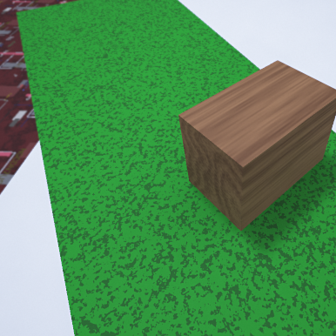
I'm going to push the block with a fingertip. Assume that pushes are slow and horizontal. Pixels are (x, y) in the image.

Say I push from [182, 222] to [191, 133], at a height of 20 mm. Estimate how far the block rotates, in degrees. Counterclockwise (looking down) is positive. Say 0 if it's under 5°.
-21
